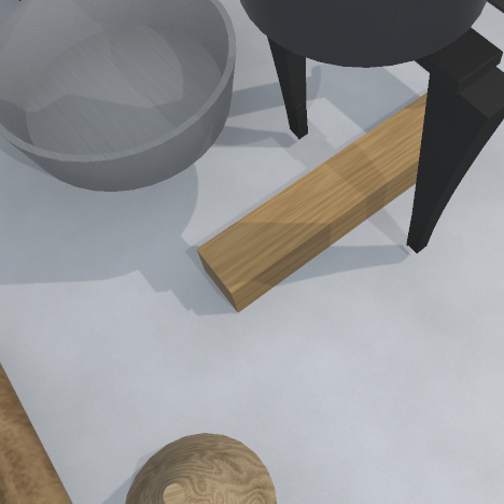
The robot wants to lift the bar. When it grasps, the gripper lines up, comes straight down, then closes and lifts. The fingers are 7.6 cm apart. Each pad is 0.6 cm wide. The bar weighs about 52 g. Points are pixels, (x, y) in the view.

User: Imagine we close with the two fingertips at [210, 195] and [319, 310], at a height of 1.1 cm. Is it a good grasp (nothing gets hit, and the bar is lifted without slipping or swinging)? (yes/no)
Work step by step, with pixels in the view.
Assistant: Way in: clear.
The fingers overlap it by 1.1 cm from their tips.
Width at the pads: 2.6 cm
Once gripped, the pads press on it head-on.
Weight: about 52 g
Center of mass: [353, 185], 5.2 cm horizontally from the middle of where it's gripped
The pads can hold that.
Answer: yes
